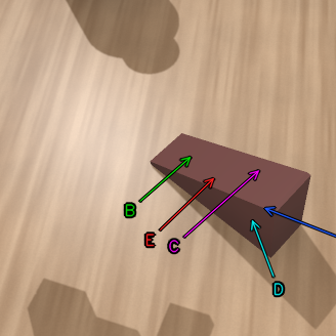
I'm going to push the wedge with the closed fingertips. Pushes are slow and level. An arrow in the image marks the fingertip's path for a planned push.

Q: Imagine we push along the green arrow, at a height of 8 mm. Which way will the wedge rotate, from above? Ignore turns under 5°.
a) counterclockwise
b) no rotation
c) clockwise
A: c
